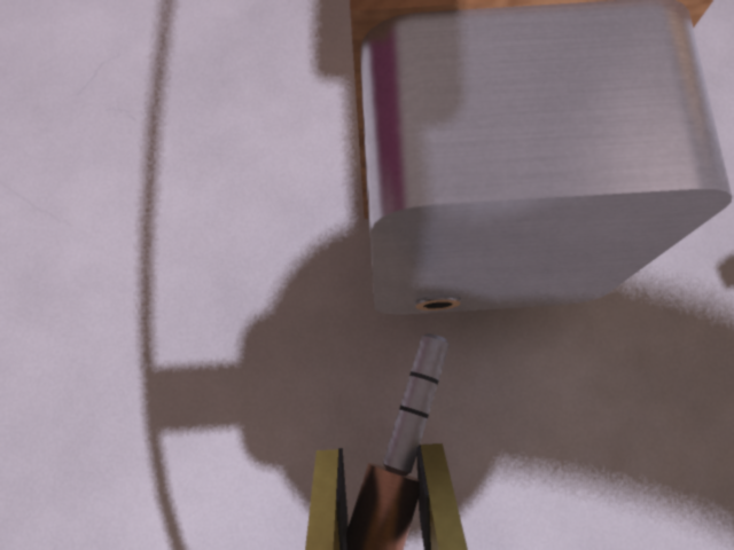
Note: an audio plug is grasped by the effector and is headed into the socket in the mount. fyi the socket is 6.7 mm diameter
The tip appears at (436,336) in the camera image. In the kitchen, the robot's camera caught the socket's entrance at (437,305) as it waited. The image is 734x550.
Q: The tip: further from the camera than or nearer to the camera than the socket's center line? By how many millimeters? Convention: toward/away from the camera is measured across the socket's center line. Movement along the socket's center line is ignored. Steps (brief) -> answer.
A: Tip at (436,336), socket at (437,305)
Gap along the axis ≈ 8.0 mm
Pushed straight in, it lands at (433,301)
Its miss has a component of 4.0 px nearer to the camera
Scale that way ≈ 1.0 px/mm
Offset = 4.0 / 1.0 = 4.0 mm
Answer: nearer, 4.0 mm
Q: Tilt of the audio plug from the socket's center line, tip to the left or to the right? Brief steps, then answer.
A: Tip at (436,336)
30 mm back along its center line: (395,472)
If it were straight, that would be at (449,479)
The difference has a component of 53.0 px to the left
At about 4.81 px/mm, that's 53.0 / 4.81 = 11.0 mm
Its tail end leans asin(11.0 / 30) = 22° that way, so its tip points to the right
Answer: right
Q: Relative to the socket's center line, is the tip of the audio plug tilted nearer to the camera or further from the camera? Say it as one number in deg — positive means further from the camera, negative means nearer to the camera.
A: -1
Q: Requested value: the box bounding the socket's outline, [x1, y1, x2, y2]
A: [423, 301, 452, 308]
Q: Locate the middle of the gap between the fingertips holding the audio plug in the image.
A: (381,482)
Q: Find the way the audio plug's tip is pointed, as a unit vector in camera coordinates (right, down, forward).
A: [0.31, -0.93, 0.21]
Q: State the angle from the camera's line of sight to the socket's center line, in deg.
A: 77°
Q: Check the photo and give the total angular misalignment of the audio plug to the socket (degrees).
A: 22°
